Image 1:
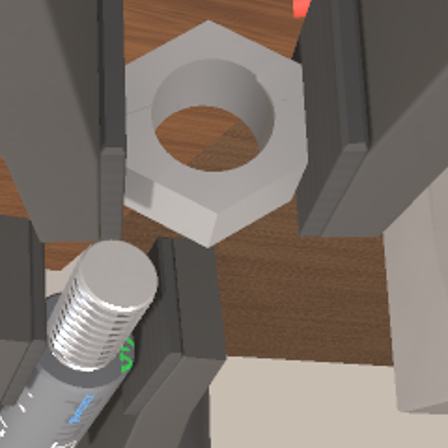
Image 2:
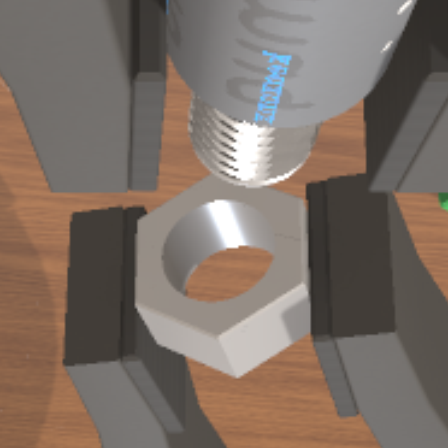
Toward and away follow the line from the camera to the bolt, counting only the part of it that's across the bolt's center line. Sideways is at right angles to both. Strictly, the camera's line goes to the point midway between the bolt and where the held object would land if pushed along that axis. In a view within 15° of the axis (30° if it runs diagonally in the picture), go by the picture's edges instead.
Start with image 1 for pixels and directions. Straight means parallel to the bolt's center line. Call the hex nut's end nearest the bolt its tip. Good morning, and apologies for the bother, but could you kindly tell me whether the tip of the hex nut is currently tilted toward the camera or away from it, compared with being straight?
Away
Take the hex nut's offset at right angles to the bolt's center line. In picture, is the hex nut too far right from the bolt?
Yes
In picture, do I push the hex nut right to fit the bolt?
No
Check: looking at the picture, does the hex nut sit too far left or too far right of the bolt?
Too far right
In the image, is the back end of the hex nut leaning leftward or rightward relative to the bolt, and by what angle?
Leftward, 8.5°
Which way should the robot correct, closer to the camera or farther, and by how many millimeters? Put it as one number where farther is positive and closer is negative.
+1 mm
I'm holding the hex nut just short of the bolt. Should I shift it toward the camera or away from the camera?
I should shift it away from the camera.
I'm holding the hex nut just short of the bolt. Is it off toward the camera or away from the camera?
It's off toward the camera.
